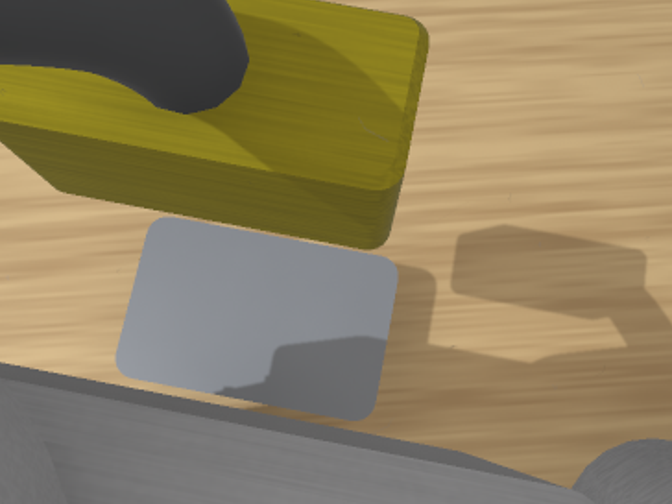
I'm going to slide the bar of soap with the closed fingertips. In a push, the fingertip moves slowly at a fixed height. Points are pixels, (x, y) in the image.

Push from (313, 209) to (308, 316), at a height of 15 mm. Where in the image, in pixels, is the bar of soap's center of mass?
(264, 322)

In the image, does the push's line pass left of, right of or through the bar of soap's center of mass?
Right of it

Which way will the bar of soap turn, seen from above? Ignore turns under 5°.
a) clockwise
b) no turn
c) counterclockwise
a
